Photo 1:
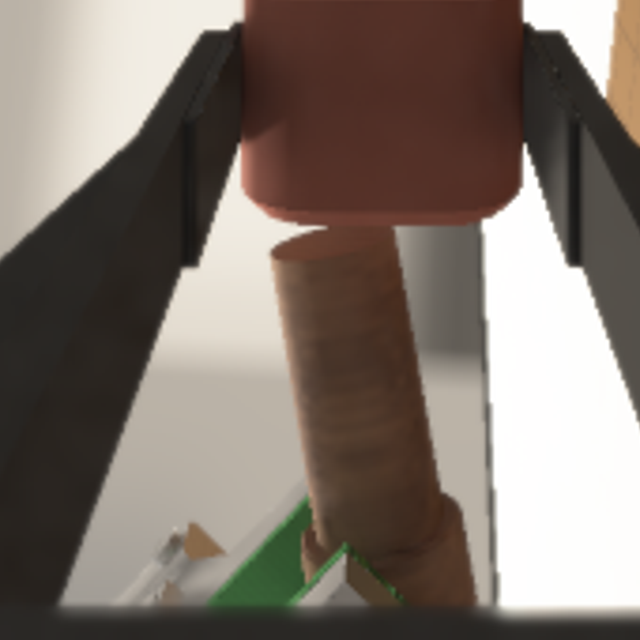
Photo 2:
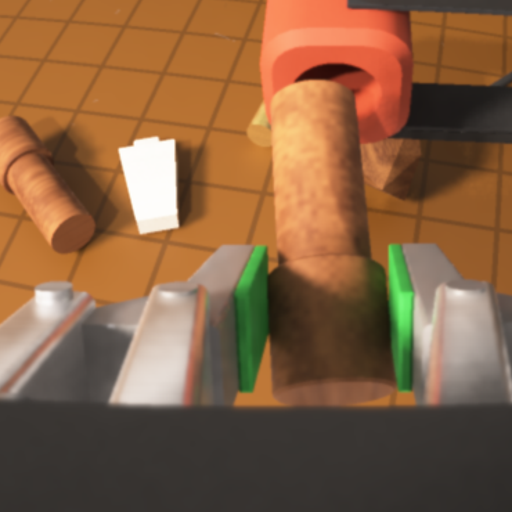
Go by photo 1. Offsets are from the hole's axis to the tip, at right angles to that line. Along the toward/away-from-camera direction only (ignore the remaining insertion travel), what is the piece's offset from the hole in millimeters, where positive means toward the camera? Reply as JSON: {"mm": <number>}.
{"mm": -3.8}
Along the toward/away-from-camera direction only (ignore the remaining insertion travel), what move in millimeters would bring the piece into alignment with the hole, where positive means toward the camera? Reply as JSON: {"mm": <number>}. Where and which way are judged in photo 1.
{"mm": 3.8}
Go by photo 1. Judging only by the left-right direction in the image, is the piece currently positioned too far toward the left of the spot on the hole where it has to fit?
Yes
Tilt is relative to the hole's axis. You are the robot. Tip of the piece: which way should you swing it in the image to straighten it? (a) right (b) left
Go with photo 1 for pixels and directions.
a
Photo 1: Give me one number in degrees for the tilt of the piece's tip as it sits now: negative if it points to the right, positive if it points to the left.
+10°
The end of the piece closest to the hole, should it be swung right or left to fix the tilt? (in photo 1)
It should be swung right.
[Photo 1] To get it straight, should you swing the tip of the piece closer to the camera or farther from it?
closer
